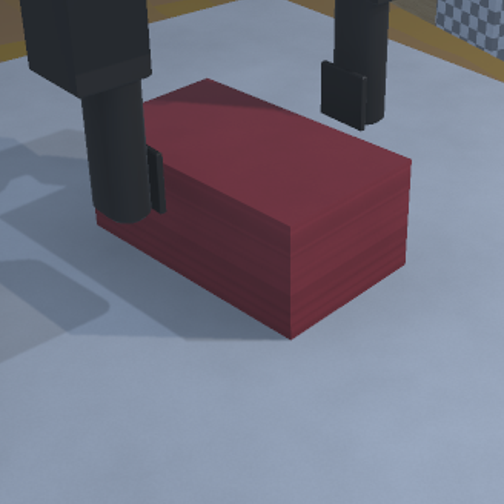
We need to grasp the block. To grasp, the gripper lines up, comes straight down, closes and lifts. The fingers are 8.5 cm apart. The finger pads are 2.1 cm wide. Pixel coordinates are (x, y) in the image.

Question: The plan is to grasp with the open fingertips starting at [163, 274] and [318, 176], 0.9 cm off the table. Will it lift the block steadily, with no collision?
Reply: Yes
